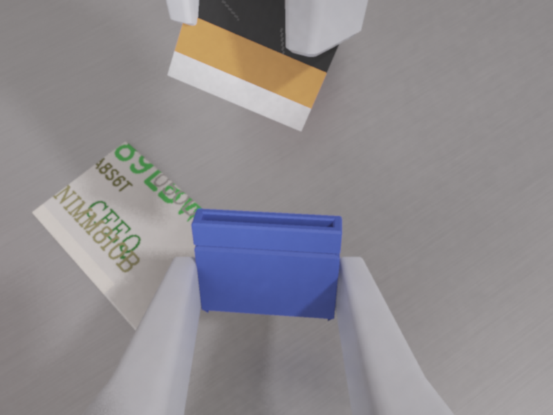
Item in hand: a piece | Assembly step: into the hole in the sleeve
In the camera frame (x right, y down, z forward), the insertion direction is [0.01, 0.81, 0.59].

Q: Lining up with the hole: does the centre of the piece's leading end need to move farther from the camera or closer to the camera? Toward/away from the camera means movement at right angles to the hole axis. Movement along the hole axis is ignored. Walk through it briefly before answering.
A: Leading end at [235, 102], hole at [266, 219]
Gap along the axis ≈ 23.1 mm
Pushed straight in, it lands at [241, 218]
Its miss has a component of 2.2 px farther from the camera
Scale that way ≈ 3.28 px/mm
Offset = 2.2 / 3.28 = 0.7 mm
Answer: Closer
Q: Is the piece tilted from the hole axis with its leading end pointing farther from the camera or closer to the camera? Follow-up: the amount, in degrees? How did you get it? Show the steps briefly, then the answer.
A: If it were straight, the piece would be seen about 65° from end-on
It's seen about 73° from end-on
Its rear end leans 73 - 65 = 8° farther from the camera, so its leading end points closer to the camera
Answer: 8° closer
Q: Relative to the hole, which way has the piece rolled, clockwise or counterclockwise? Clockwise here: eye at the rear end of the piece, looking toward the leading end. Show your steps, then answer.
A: Across its leading end, its midline runs from [169, 75] to [299, 130]
Matched to the hole, that would run from [168, 76] to [299, 128]
So it's rolled about 4° clockwise
Answer: Clockwise
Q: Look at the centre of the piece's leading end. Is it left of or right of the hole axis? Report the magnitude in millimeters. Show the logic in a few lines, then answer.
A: Leading end at [235, 102], hole at [266, 219]
Gap along the axis ≈ 23.1 mm
Pushed straight in, it lands at [241, 218]
Its miss has a component of 25.9 px left
Scale that way ≈ 5.4 px/mm
Offset = 25.9 / 5.4 = 4.8 mm
Answer: 4.8 mm left
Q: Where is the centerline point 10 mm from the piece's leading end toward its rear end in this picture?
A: [257, 42]
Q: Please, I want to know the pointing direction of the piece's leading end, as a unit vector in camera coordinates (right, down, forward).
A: [-0.36, 0.82, 0.44]
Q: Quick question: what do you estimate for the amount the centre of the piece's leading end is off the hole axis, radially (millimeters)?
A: 4.8
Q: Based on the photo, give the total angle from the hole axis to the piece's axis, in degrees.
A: 23
